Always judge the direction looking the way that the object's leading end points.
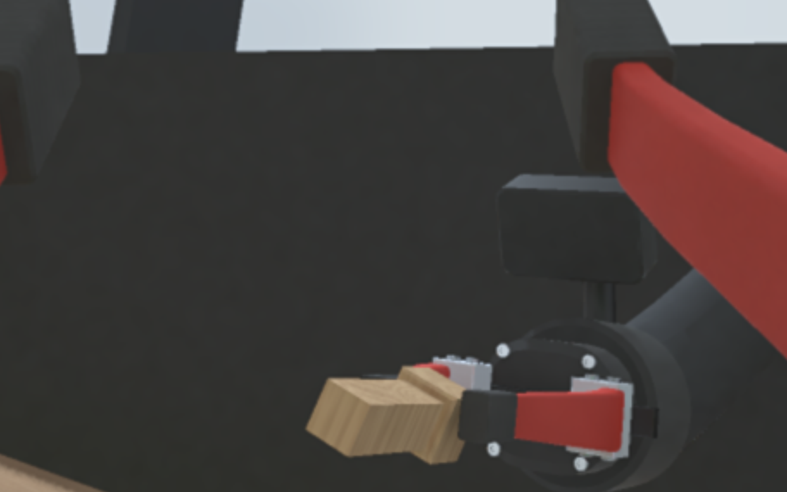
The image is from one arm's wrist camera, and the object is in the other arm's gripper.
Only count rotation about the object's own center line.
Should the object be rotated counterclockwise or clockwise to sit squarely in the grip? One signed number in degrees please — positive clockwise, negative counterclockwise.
+20
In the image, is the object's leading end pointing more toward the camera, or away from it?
Toward
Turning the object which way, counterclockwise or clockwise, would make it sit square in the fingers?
Clockwise
